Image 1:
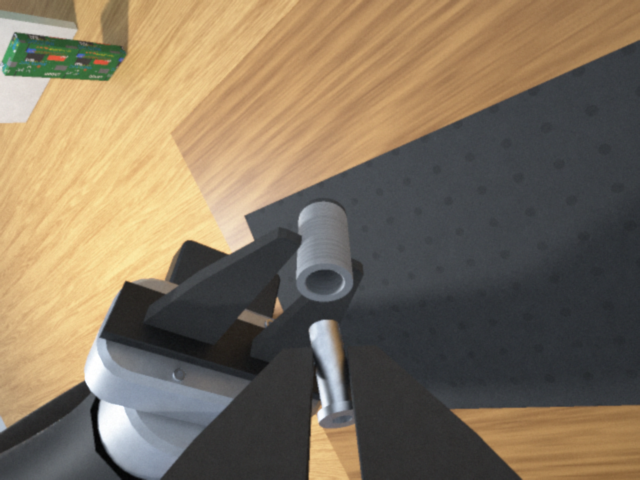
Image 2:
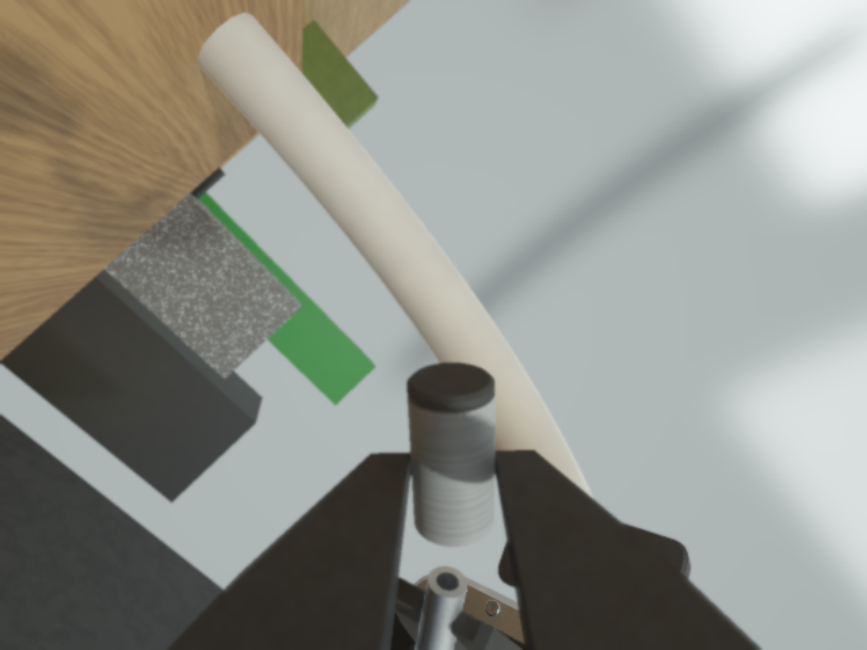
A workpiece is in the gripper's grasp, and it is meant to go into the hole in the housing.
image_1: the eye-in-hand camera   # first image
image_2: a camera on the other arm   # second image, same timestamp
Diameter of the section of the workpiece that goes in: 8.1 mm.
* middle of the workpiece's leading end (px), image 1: (324,328)
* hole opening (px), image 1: (324,283)
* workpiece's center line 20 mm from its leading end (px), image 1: (339,402)
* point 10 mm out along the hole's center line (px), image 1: (325,311)
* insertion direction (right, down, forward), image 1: [-0.01, -0.67, 0.74]
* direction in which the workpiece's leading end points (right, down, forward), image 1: [-0.17, -0.72, 0.67]
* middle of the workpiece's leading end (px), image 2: (447,581)
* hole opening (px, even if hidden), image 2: (454,518)
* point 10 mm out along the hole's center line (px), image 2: (455,558)
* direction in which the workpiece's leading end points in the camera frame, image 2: [0.15, -0.93, -0.33]
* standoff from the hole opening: 13 mm
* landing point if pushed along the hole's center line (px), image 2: (446,529)
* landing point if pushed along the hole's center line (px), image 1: (323,291)

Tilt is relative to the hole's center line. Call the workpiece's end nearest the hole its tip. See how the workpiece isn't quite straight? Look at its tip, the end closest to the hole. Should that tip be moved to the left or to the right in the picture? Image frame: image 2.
Left

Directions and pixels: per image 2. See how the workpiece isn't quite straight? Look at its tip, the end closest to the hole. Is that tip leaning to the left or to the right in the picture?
Right

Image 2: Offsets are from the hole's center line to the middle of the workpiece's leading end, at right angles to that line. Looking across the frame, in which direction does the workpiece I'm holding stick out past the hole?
To the left.

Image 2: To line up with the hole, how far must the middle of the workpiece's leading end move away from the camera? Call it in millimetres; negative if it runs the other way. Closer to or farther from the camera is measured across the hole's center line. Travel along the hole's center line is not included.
3

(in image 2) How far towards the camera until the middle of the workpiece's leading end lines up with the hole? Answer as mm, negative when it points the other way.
-3
